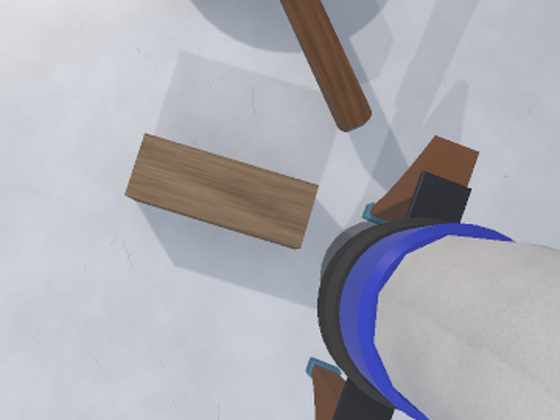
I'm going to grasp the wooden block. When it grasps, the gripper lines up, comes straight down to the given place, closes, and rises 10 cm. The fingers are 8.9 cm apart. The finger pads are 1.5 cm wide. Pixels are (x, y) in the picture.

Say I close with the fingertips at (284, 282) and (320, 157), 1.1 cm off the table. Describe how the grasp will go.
It's held firmly, and lifts cleanly.
